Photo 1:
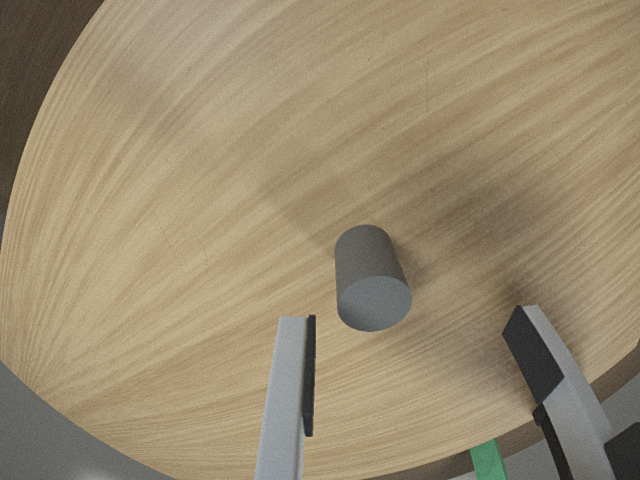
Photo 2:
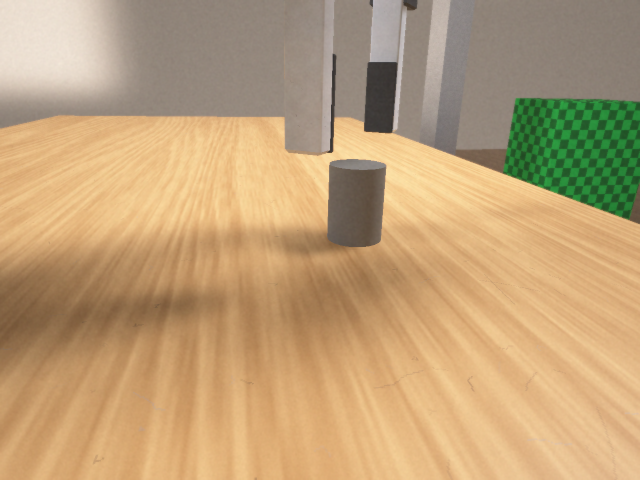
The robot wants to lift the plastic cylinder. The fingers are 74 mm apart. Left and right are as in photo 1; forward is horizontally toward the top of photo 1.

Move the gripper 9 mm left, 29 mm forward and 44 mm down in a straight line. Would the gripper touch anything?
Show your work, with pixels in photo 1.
Path of the gripper's tip: [422, 327] to [385, 198]
Height above the table: 53 mm to 9 mm
Nothing is in the way.
Answer: No.
